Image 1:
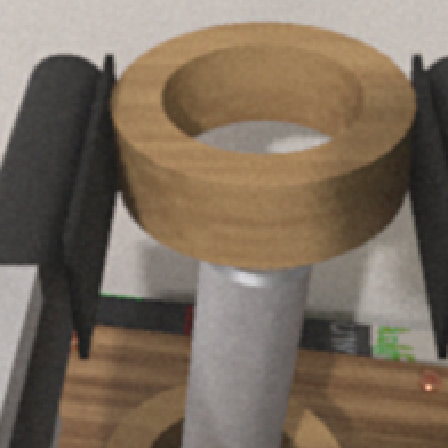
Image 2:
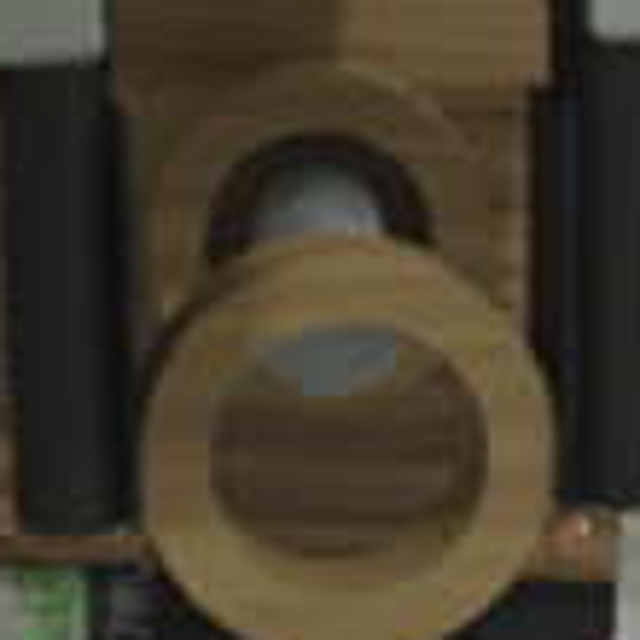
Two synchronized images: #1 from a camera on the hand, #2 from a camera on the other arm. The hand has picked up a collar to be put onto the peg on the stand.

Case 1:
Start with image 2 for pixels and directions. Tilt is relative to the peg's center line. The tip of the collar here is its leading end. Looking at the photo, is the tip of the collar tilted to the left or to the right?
To the left.
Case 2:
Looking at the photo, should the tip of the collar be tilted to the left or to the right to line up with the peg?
To the right.
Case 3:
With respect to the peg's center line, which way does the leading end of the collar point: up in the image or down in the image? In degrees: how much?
0°
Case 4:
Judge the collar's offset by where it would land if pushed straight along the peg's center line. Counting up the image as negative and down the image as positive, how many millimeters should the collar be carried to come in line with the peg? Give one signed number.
-8.7 mm
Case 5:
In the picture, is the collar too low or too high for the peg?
It's too low in the picture.
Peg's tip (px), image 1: [259, 242]
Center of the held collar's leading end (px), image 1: [263, 175]
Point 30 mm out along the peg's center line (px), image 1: [289, 23]
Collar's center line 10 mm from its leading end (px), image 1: [263, 107]
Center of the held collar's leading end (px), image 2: [330, 429]
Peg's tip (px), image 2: [329, 325]
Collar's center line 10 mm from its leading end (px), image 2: [346, 455]
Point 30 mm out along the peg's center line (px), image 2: [338, 398]
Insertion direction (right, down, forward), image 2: [0.05, -0.20, 0.98]
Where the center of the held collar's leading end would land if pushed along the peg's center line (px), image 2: [329, 419]
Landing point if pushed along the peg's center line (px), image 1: [260, 197]
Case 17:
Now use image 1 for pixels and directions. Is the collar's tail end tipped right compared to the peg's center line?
No
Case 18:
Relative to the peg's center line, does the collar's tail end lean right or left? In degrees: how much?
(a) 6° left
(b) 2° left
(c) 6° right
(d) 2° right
a
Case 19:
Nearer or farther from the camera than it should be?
farther
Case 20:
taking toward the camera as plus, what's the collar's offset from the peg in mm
-8.7 mm
